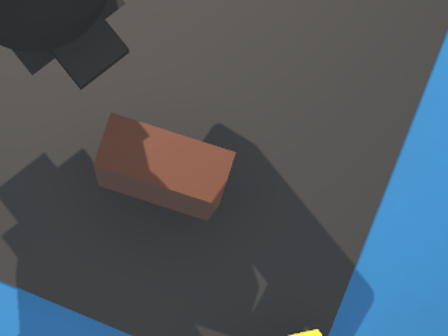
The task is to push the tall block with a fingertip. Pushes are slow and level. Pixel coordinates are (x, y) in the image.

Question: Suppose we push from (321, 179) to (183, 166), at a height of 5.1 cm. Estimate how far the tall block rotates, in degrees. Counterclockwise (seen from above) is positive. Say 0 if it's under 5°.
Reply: 0

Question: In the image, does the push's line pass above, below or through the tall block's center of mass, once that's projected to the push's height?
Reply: Through it

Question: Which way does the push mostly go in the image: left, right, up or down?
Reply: left
